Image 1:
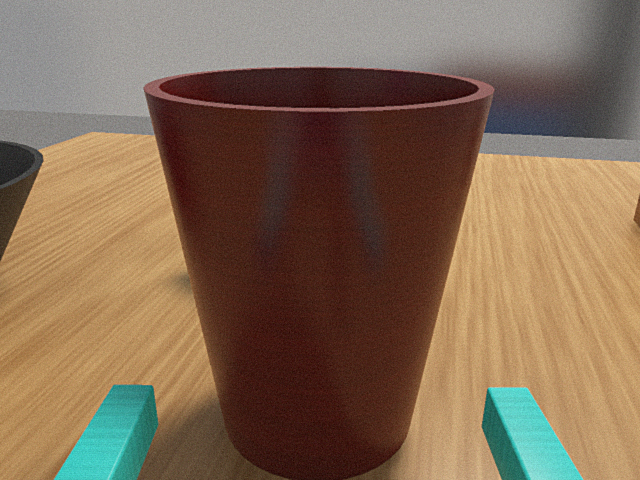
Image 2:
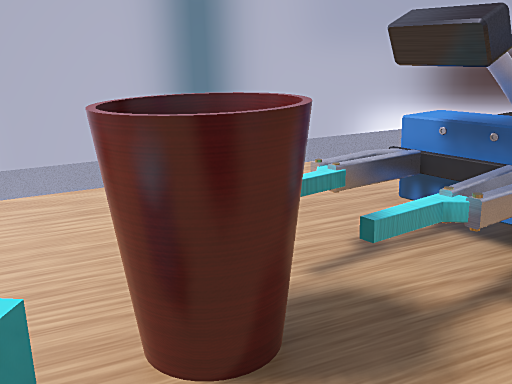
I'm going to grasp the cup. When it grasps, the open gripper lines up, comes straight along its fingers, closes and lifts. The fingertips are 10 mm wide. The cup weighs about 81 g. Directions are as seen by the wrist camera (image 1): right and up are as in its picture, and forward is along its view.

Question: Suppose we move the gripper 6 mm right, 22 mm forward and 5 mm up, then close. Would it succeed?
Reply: No
